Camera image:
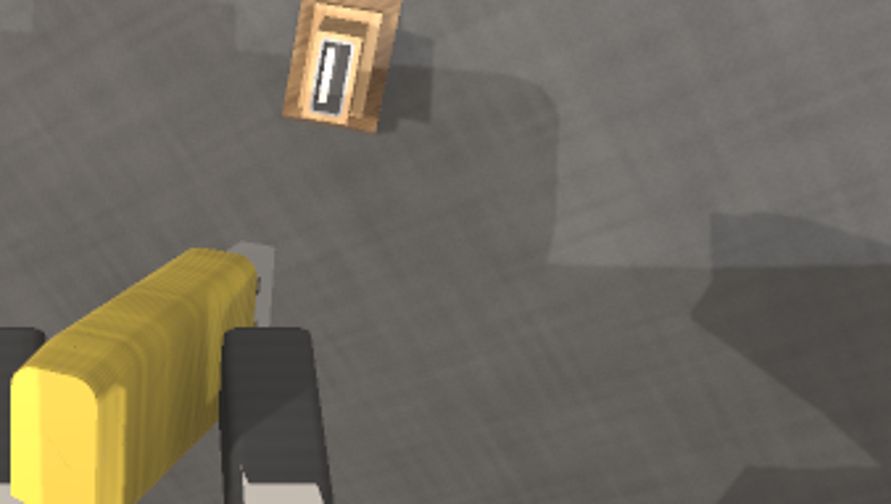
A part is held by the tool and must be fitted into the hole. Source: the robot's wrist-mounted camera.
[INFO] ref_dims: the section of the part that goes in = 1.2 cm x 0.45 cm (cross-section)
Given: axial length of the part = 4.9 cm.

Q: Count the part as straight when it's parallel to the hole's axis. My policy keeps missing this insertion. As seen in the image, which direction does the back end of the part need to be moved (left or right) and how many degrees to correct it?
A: Right, 12 degrees
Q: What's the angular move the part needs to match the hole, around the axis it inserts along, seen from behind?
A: 6 degrees clockwise
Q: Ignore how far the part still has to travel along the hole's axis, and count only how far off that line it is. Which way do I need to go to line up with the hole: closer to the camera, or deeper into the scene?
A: Closer to the camera.
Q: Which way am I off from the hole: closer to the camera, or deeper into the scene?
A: Deeper into the scene.
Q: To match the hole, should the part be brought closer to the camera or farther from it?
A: Closer
